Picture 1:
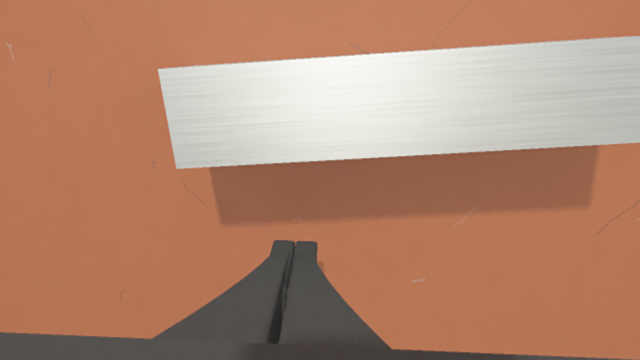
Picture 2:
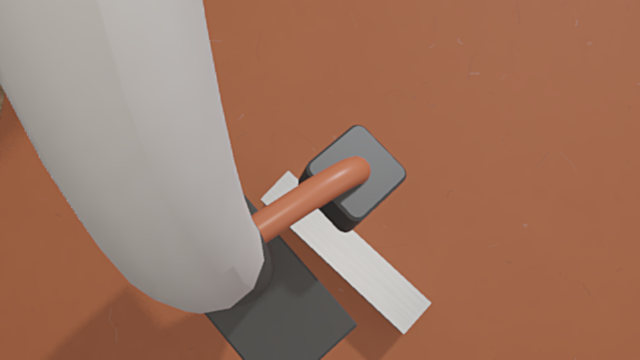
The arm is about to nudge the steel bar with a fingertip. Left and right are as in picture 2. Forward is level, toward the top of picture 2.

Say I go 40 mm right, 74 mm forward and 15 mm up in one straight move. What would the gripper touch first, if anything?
The steel bar
